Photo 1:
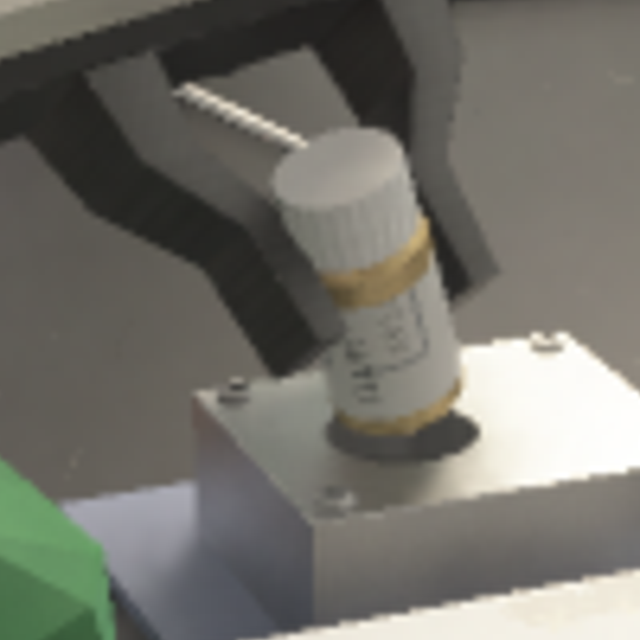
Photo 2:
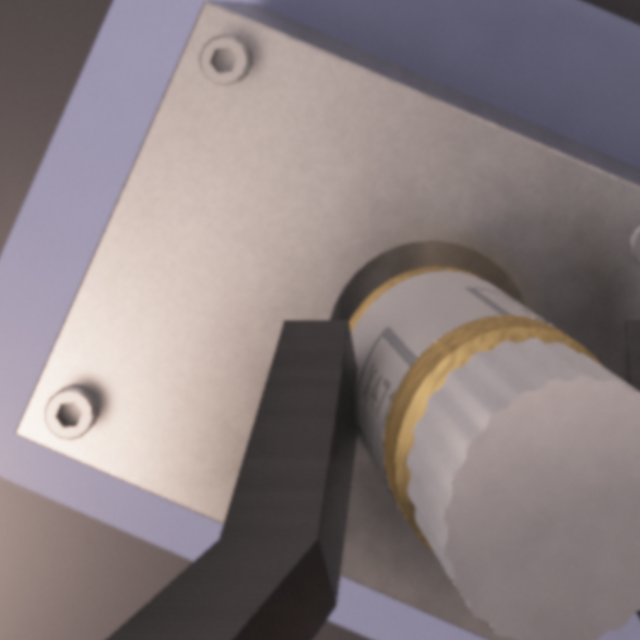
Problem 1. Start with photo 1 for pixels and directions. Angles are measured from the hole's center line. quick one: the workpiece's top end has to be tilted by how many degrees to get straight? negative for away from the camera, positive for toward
-15°
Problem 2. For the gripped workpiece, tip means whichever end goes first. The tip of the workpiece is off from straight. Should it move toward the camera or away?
toward
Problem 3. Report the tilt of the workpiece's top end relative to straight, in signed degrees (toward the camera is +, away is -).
+15°
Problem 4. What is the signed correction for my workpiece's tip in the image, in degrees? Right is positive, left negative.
-13°
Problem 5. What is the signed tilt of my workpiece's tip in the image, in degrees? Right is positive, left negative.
13°
